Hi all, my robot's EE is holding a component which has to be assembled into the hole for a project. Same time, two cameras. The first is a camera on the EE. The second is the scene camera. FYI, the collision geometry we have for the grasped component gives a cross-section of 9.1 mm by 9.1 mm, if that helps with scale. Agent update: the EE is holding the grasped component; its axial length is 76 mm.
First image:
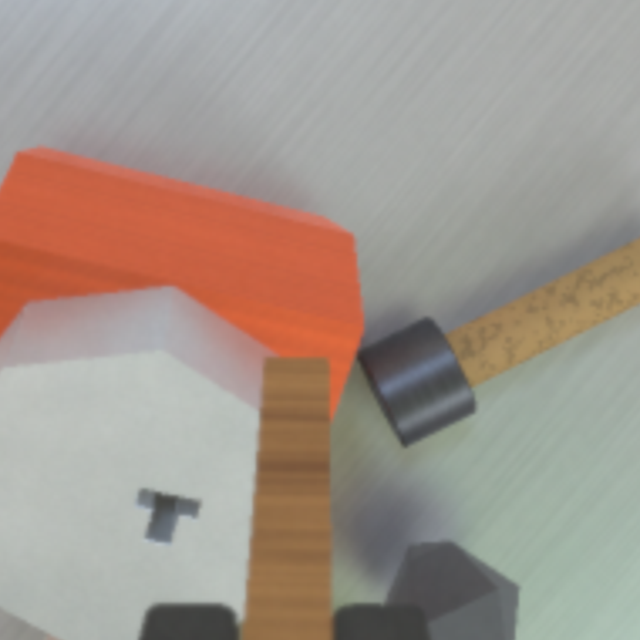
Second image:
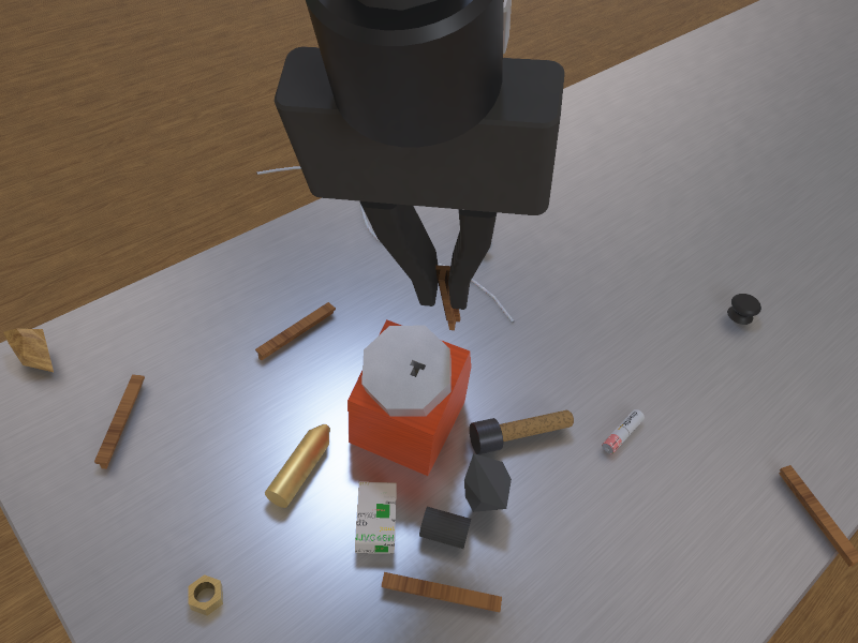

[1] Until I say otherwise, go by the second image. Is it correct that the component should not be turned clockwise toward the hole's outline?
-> No

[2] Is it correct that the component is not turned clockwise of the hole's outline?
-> Yes

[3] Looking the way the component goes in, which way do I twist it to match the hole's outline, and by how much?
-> Clockwise, 15°

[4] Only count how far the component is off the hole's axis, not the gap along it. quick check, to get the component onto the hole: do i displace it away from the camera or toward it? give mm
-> toward the camera, 22.5 mm

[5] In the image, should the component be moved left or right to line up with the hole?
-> Left

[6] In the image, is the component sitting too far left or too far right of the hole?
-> Right

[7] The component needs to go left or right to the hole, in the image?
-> Left
